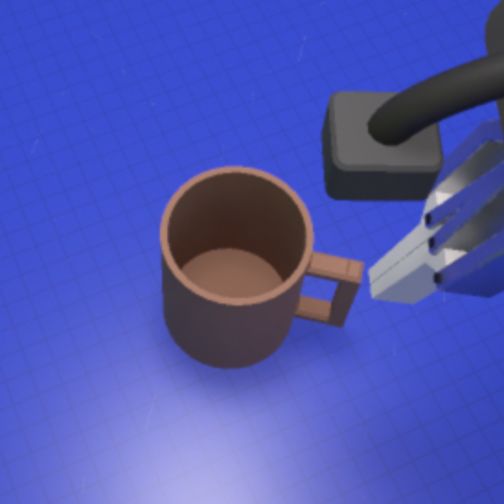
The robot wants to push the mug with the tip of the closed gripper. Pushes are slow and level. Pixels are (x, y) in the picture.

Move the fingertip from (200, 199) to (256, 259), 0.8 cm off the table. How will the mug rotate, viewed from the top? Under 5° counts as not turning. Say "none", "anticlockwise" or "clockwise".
clockwise
